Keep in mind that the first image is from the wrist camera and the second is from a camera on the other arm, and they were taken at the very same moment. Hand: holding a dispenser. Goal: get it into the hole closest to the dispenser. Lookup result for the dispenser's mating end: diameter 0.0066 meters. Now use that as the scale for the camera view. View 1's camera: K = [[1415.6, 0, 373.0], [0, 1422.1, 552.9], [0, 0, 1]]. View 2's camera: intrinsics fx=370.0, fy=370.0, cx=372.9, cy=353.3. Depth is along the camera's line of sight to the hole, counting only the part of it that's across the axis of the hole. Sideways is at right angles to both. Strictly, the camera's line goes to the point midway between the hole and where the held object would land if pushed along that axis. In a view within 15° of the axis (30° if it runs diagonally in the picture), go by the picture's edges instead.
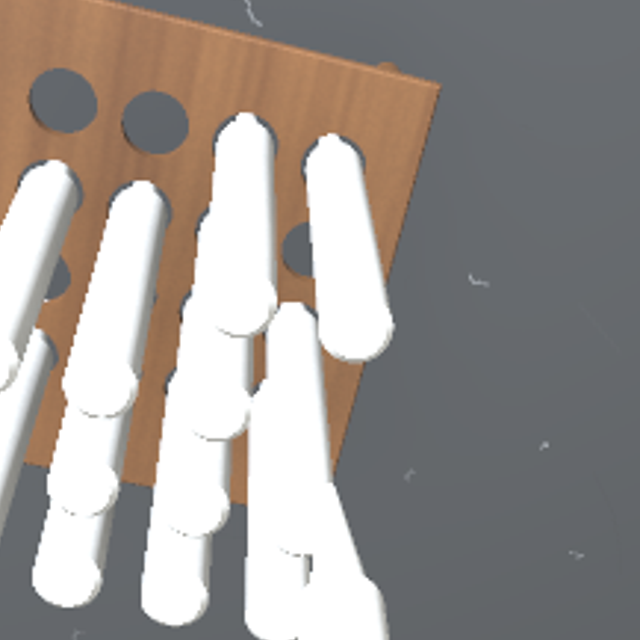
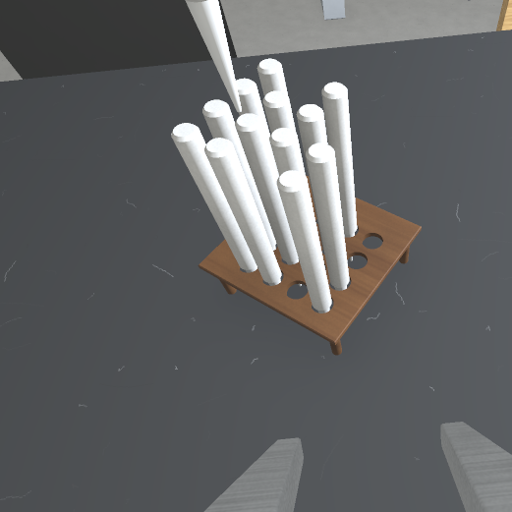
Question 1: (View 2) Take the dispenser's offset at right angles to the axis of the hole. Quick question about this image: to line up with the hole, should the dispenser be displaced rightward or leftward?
It should be displaced leftward.
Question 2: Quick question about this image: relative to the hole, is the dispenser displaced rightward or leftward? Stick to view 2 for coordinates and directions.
It's displaced rightward.
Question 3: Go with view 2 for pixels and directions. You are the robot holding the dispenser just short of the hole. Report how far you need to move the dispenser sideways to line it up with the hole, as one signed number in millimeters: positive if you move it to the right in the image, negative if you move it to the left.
-0.8 mm
